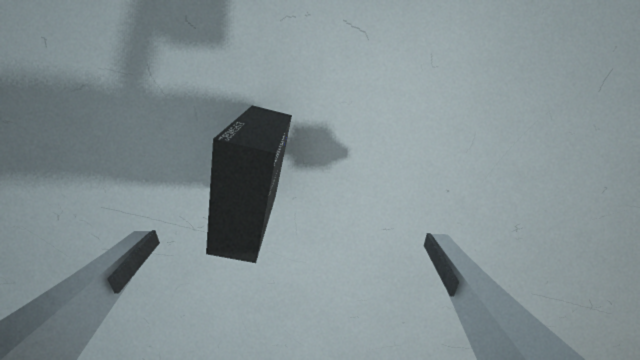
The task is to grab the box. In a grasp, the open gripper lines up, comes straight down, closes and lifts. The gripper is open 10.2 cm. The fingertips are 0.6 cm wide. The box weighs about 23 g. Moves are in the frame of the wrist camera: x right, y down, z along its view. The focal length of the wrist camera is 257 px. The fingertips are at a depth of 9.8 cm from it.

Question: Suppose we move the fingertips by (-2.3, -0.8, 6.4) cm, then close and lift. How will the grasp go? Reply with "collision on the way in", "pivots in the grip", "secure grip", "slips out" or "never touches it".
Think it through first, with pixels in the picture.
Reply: Open fingertips: (185, 201) and (346, 203)
Their height above the table: 2.0 cm
Way in: clear.
The fingers overlap it by 4.4 cm from their tips.
Width at the pads: 2.4 cm
Once gripped, the pads press on it about 5° from head-on.
Weight: about 23 g
Center of mass: (253, 176), 2.5 cm horizontally from the middle of where it's gripped
The pads can hold that.
Answer: secure grip
